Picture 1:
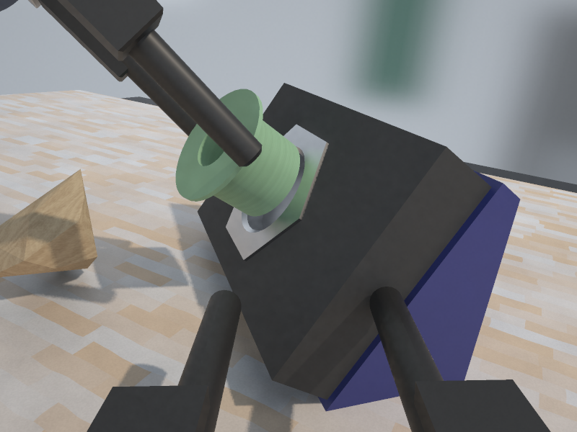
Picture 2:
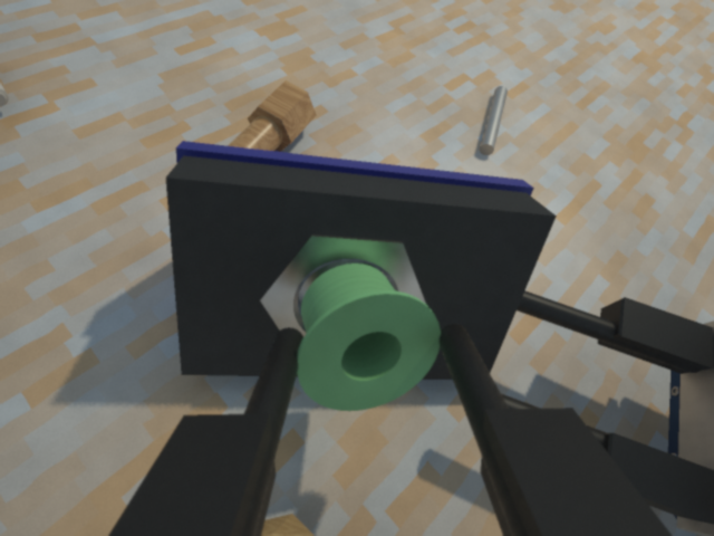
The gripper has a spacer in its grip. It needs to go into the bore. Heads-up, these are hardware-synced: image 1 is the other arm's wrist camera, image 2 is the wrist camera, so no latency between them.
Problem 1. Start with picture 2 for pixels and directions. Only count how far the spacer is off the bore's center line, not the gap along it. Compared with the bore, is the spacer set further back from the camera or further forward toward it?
Further forward
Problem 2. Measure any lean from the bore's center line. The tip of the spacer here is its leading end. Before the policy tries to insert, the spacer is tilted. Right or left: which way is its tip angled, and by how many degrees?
Left, 9 degrees
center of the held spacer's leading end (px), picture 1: [267, 177]
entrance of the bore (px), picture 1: [271, 188]
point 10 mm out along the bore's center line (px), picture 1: [254, 178]
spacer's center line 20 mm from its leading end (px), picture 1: [236, 157]
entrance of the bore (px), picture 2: [347, 304]
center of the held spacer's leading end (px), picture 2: [347, 304]
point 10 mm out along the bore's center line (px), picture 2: [349, 319]
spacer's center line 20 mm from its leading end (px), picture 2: [361, 334]
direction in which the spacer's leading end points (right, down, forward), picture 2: [-0.28, -0.48, 0.83]
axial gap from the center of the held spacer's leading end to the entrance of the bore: 4.3 mm
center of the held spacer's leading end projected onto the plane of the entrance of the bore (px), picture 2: [346, 298]
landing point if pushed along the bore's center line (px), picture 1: [274, 182]
